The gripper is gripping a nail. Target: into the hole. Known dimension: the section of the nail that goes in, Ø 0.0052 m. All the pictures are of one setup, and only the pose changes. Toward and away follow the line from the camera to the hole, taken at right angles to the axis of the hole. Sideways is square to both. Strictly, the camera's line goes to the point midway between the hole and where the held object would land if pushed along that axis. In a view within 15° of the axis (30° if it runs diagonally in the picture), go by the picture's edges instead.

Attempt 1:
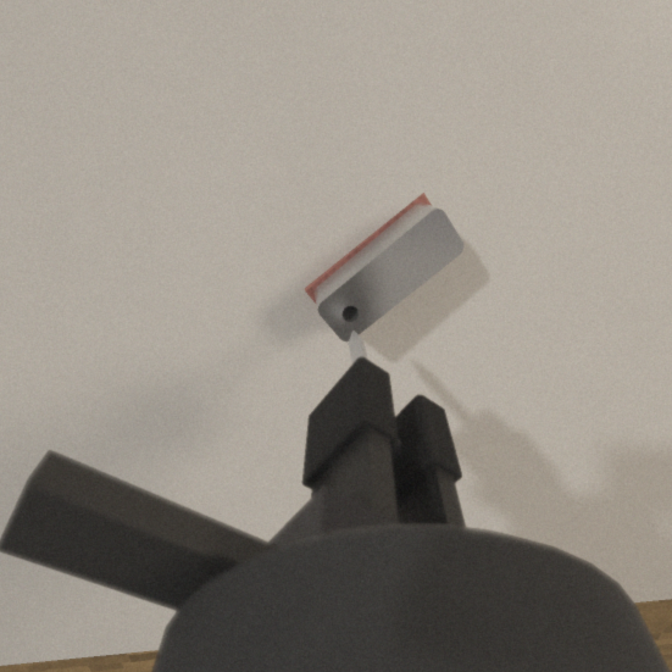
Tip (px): (353, 331)
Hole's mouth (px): (350, 314)
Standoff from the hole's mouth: 7.8 mm

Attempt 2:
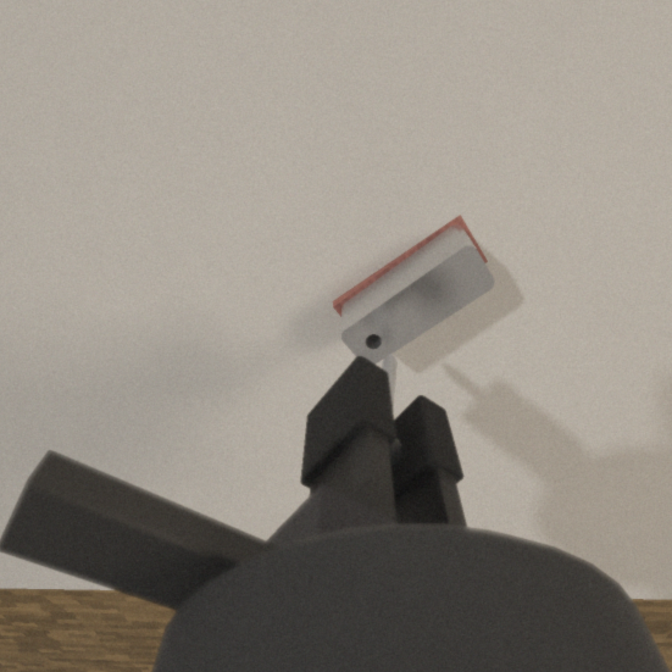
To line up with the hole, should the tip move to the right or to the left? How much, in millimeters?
5.6 mm left
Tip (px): (391, 354)
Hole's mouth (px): (373, 341)
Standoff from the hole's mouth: 3.0 mm

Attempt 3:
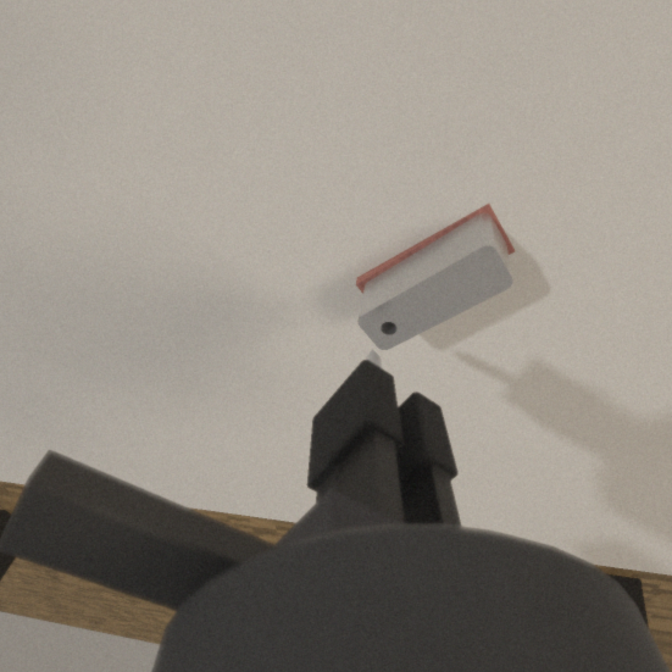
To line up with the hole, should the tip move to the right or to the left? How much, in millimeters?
4.8 mm right
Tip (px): (372, 350)
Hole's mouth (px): (388, 328)
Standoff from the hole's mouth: 10.5 mm

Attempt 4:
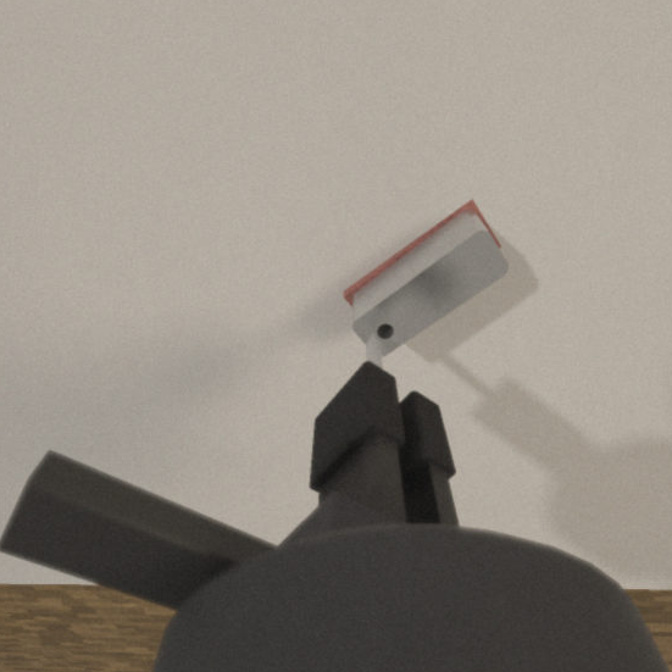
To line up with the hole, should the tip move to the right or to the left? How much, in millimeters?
4.3 mm right
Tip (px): (373, 334)
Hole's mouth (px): (385, 331)
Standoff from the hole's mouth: 2.0 mm

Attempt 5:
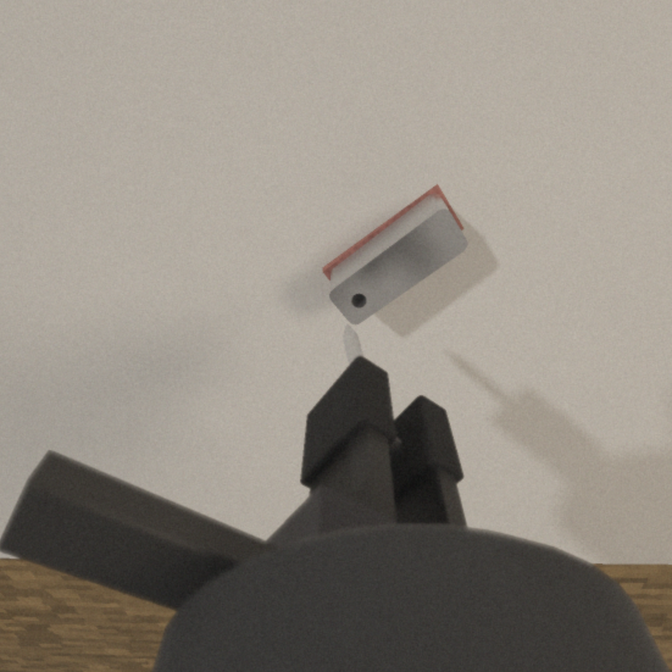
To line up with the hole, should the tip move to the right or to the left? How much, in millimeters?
4.6 mm right
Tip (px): (347, 324)
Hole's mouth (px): (358, 300)
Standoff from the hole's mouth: 27.6 mm

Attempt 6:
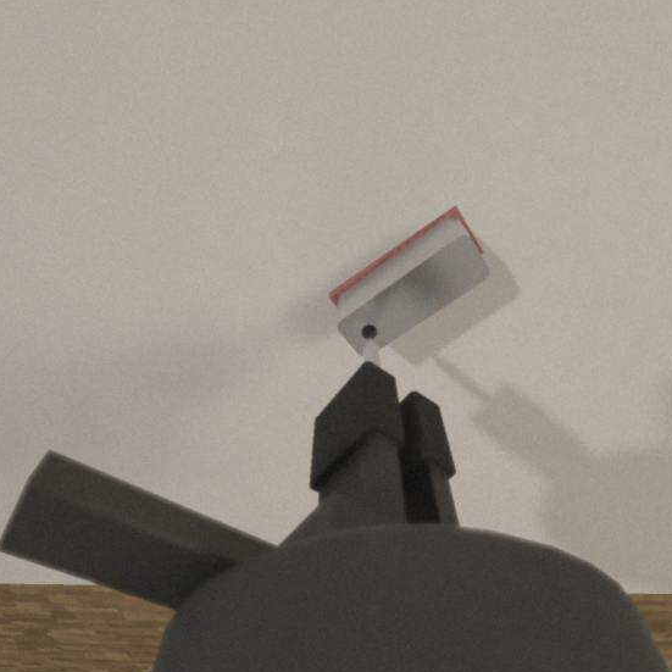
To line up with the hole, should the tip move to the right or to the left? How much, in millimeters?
0.0 mm
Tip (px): (370, 339)
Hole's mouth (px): (369, 332)
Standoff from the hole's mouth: 5.1 mm

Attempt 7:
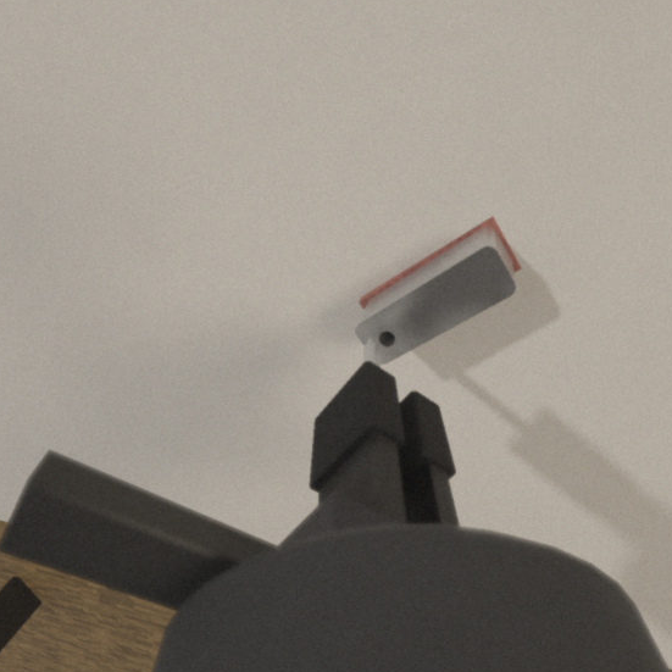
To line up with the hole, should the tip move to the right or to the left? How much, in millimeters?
5.5 mm right
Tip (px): (370, 339)
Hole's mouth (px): (387, 339)
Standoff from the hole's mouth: 1.3 mm

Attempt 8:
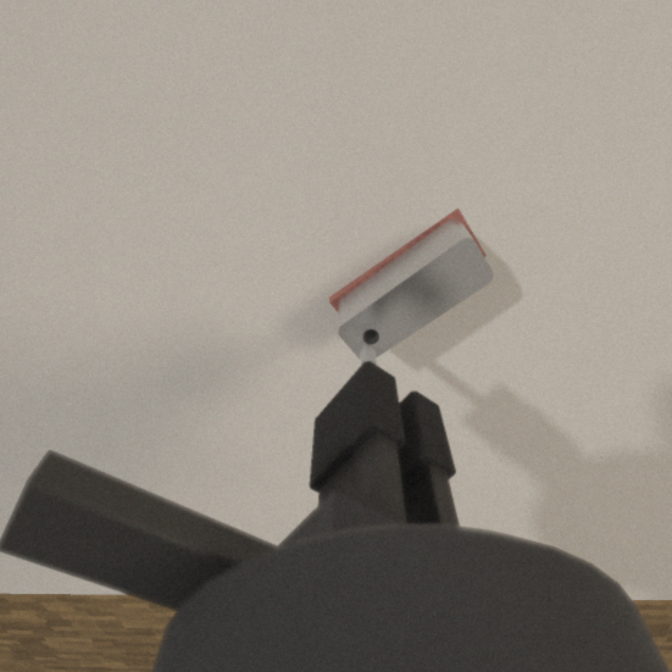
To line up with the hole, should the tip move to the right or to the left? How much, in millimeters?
1.9 mm right
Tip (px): (366, 344)
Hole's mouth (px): (371, 337)
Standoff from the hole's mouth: 1.2 mm
